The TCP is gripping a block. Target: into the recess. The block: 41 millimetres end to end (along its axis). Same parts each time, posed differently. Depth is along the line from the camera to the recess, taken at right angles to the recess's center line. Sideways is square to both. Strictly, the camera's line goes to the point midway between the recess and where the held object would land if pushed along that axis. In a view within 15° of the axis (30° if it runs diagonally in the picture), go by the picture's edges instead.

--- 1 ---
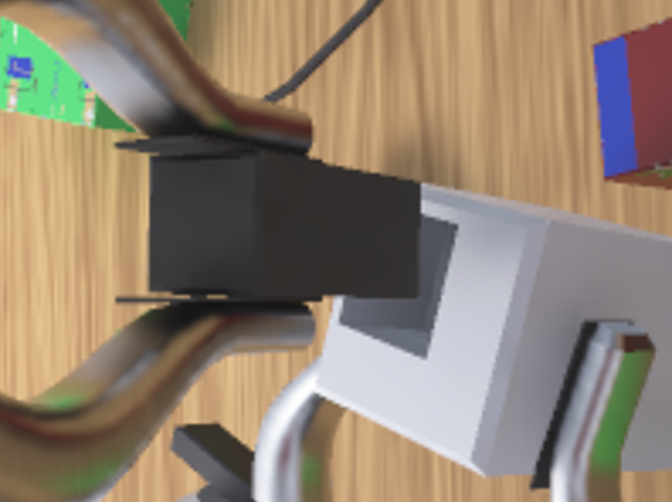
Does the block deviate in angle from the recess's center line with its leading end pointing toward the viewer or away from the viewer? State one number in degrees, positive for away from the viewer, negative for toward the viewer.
19
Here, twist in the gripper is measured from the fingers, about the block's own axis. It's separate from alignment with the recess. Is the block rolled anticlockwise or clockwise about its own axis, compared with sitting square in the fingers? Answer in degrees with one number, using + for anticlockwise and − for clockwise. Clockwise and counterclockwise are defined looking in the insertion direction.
-2
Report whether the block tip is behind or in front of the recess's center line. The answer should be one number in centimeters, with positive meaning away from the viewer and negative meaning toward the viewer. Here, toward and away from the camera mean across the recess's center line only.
-0.40
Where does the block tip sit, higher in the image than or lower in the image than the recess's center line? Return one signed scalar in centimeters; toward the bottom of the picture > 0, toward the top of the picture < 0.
-0.48

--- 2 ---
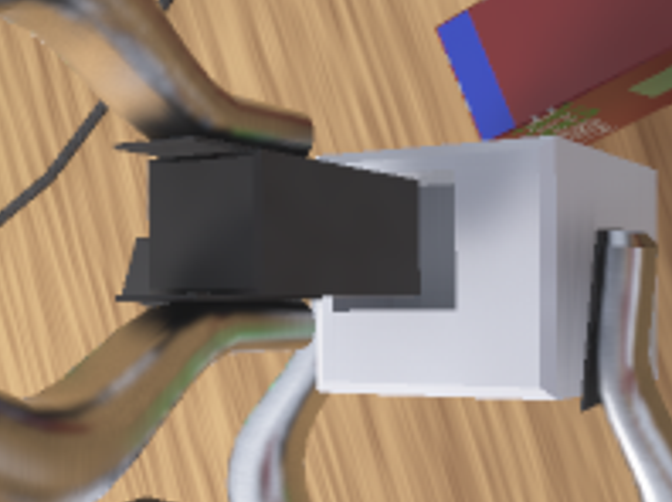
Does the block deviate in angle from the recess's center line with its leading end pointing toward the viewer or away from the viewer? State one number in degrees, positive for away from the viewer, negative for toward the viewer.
0
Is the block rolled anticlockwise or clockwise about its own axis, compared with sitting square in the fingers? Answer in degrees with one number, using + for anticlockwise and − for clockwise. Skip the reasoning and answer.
0
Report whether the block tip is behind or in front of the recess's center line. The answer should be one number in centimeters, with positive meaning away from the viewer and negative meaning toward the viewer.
0.00
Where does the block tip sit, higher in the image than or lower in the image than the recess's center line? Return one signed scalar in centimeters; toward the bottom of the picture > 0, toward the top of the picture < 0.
0.00

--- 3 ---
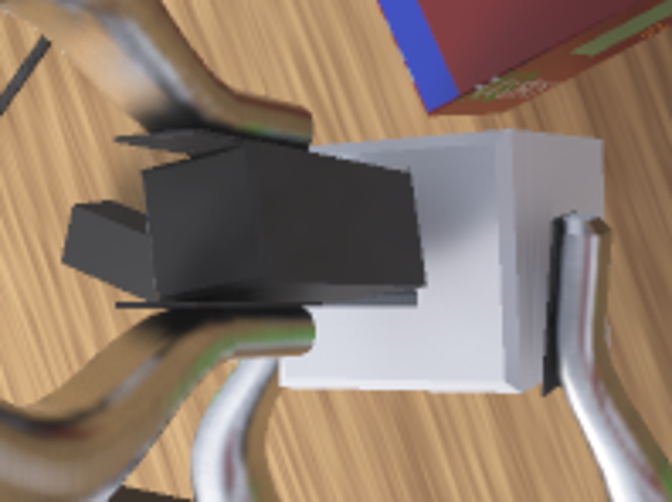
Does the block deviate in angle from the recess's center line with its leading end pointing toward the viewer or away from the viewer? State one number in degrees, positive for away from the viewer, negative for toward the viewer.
-3
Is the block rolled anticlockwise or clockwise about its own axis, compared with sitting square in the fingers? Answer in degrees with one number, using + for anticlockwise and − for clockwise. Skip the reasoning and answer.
8
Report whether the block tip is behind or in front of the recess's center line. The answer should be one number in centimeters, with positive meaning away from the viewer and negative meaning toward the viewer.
-0.46
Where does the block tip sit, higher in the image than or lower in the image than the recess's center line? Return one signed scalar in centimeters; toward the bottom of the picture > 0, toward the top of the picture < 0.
0.06

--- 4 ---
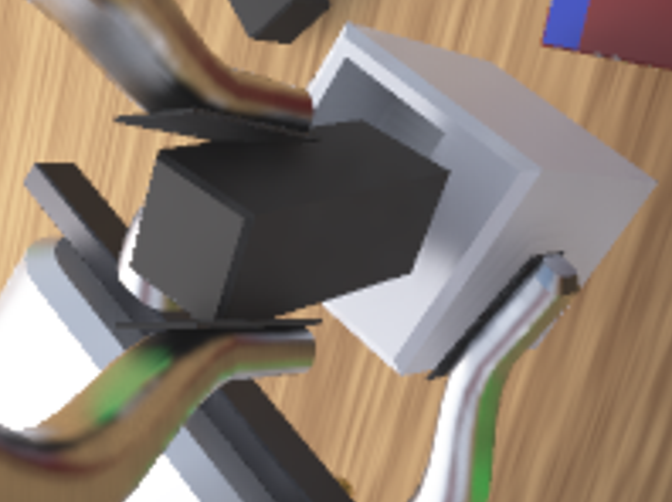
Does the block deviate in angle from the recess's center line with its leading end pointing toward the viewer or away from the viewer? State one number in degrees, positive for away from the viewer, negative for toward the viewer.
-5
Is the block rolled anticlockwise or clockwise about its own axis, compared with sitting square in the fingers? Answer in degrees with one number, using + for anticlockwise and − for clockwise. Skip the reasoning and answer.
-32
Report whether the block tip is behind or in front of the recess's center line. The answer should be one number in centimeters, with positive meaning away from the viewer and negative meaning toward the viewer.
-0.80
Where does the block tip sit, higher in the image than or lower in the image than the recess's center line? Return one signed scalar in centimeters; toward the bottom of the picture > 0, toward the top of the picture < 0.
0.57

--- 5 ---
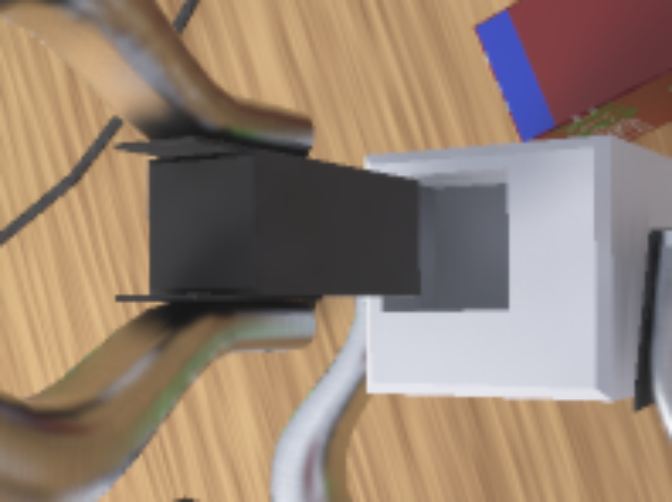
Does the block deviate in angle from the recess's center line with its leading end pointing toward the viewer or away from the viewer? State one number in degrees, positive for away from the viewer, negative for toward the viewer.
0
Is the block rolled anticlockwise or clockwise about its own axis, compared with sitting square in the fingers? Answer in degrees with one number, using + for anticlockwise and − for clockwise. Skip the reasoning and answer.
0
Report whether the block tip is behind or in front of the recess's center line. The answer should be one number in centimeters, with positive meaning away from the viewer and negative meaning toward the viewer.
0.67
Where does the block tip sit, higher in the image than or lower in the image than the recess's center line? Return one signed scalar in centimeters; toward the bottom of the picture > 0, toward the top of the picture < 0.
0.07

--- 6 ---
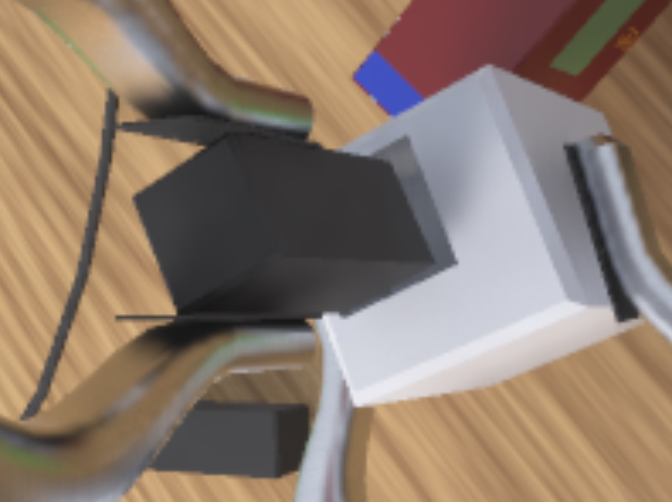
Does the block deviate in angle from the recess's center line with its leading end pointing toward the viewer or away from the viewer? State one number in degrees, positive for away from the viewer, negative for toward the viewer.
1
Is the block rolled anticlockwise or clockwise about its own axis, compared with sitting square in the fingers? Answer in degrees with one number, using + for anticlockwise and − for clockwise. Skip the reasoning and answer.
25
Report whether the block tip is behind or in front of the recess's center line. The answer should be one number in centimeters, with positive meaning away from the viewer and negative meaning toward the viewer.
-0.09
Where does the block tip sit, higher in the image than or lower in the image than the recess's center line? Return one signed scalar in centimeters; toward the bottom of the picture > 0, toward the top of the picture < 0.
0.15

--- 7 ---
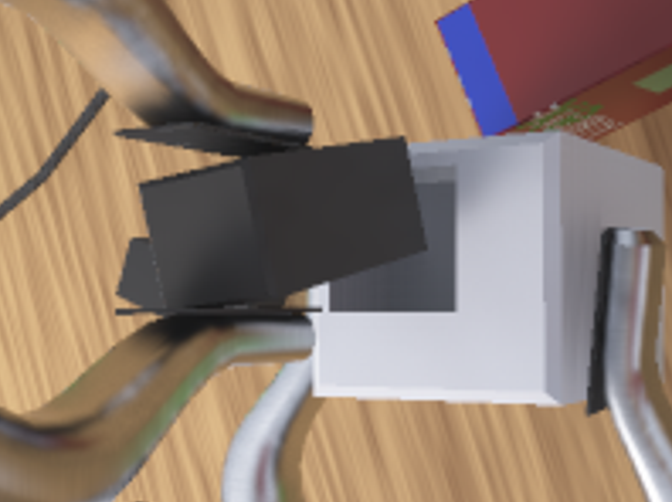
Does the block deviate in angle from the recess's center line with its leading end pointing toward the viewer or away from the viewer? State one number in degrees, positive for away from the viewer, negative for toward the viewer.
2
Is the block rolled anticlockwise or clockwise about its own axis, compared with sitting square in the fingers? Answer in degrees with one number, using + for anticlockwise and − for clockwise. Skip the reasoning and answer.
7
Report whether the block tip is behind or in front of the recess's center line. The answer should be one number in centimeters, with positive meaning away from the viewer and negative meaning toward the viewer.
0.35
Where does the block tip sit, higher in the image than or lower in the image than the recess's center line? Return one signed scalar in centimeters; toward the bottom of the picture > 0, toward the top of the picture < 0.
-0.50

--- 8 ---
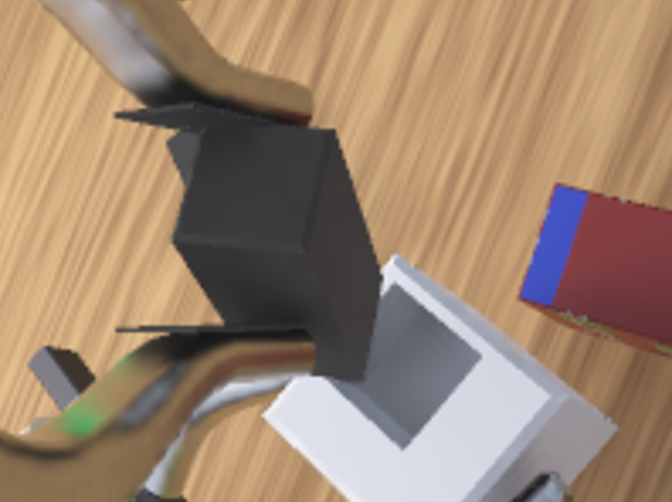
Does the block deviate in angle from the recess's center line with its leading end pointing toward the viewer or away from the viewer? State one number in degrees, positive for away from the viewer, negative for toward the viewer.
4
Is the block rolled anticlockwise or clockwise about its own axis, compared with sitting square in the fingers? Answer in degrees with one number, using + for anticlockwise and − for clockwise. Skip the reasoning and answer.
-7
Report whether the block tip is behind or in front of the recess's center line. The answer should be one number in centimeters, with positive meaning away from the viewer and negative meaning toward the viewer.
0.21
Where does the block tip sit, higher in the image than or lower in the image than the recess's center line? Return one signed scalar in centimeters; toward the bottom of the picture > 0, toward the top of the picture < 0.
-0.06
